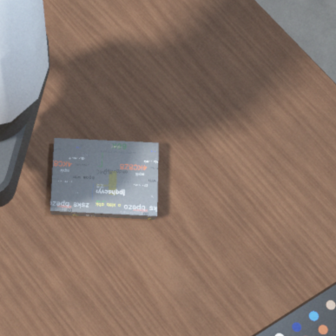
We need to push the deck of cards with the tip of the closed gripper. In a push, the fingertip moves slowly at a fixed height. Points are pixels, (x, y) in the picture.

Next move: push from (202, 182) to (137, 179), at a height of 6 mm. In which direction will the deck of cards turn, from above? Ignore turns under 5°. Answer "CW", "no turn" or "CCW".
no turn
